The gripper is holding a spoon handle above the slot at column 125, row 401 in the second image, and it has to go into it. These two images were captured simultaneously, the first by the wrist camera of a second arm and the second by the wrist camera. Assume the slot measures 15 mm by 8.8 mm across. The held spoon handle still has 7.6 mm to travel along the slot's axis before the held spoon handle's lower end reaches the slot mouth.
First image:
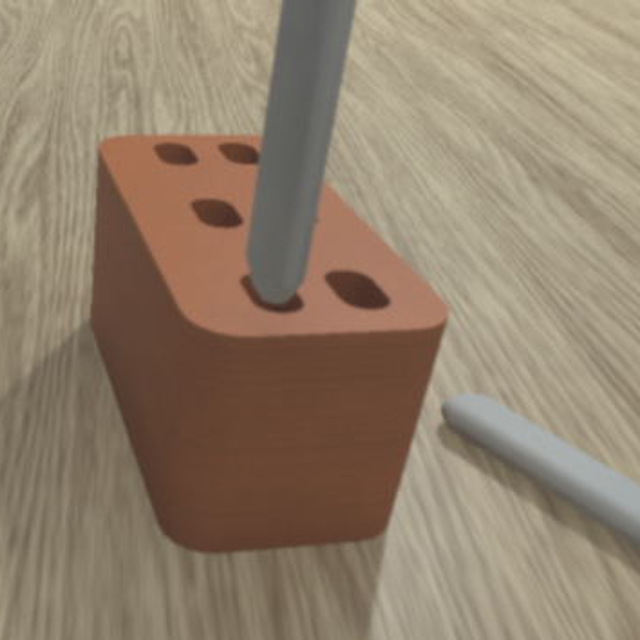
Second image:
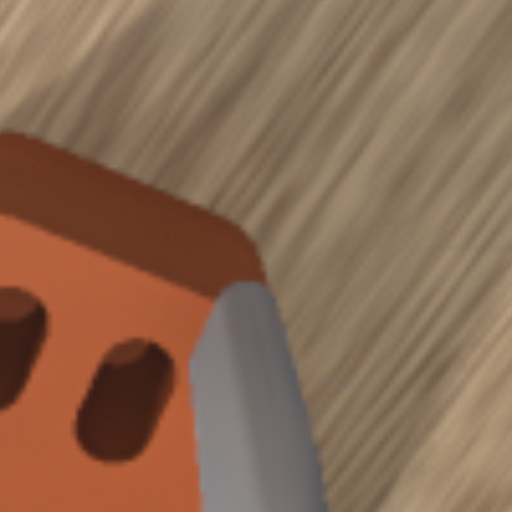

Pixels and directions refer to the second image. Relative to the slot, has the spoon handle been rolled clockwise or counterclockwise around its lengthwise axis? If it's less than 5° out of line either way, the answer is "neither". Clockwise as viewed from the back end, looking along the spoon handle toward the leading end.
neither
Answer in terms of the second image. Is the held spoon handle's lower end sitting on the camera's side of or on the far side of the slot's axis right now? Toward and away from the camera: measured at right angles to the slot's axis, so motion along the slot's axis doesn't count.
Camera's side
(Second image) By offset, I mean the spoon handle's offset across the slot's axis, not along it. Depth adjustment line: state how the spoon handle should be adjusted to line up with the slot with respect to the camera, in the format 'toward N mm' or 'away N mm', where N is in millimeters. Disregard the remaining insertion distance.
away 10 mm
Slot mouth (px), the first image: (271, 292)
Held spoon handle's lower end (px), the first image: (270, 291)
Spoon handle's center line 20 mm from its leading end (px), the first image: (292, 159)
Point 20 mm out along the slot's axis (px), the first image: (290, 175)
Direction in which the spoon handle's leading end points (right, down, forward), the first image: [-0.05, 0.82, 0.57]
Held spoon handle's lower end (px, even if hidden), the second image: (232, 327)
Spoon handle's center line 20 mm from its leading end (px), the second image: (243, 389)
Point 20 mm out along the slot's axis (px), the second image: (124, 468)
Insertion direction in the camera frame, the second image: [-0.10, -0.20, 0.97]
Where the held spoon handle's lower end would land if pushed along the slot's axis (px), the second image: (228, 307)
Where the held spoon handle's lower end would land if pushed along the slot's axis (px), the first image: (263, 335)
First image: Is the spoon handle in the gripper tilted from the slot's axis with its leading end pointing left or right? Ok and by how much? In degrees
0°
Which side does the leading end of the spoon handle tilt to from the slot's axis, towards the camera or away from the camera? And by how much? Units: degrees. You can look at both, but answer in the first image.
0°
